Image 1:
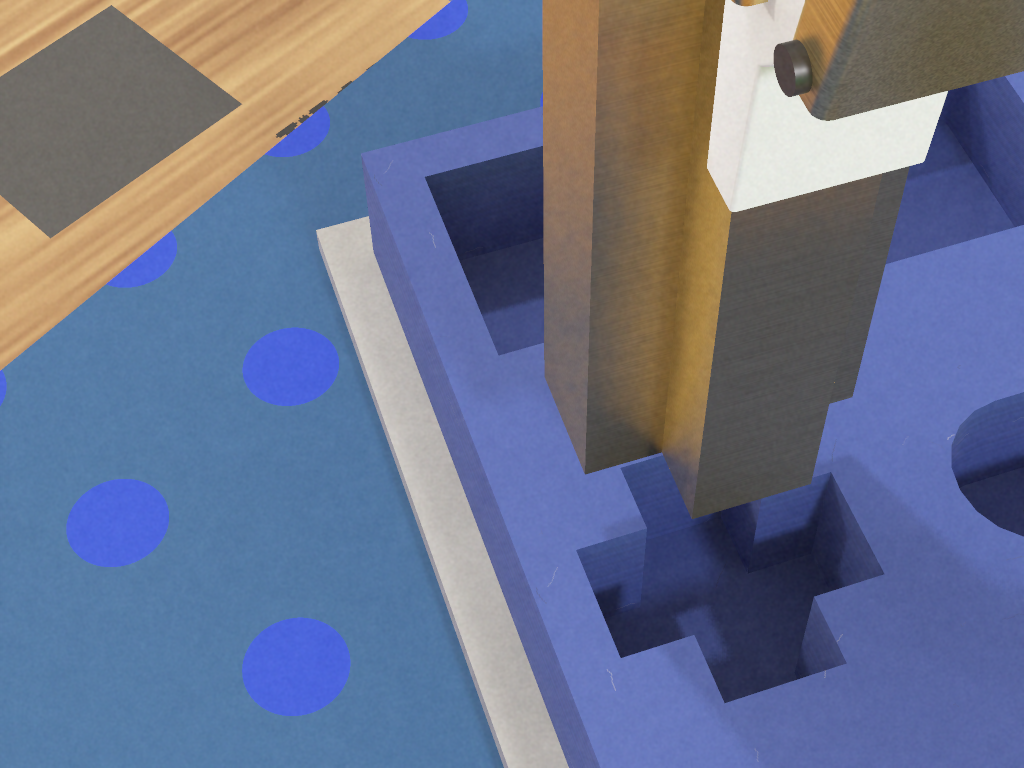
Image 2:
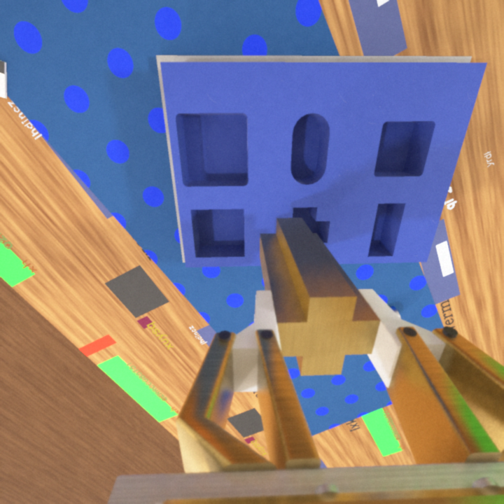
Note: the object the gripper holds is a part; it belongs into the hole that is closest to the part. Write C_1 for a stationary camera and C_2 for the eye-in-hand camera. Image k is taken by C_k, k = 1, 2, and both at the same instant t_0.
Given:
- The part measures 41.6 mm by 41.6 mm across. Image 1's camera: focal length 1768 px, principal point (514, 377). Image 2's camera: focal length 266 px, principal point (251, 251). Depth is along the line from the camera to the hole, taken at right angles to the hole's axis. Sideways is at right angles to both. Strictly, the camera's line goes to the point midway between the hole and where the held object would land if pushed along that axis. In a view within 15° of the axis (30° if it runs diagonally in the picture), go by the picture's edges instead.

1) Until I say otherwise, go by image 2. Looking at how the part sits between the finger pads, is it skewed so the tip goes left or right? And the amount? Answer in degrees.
left, 1 deg

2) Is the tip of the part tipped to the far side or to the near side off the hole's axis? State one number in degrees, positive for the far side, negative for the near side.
0

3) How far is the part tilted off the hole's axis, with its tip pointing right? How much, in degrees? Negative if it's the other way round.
0

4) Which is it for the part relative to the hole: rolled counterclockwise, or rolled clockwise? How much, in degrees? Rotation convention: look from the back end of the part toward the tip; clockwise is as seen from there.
clockwise, 1 deg
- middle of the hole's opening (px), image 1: (729, 562)
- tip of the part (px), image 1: (697, 386)
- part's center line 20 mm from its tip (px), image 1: (707, 304)
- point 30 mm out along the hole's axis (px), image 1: (747, 456)
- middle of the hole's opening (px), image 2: (303, 232)
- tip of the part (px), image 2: (287, 244)
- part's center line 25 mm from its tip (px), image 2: (293, 259)
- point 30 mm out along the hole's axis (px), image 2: (311, 247)
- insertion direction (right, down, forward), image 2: [-0.04, -0.42, 0.91]
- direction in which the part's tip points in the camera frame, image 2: [-0.04, -0.42, 0.91]
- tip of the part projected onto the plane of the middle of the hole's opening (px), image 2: (282, 233)
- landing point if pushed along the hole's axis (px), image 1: (687, 473)

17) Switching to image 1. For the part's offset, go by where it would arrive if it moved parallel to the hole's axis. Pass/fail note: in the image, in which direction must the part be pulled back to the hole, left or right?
Right

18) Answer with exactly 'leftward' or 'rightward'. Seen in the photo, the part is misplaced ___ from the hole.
leftward
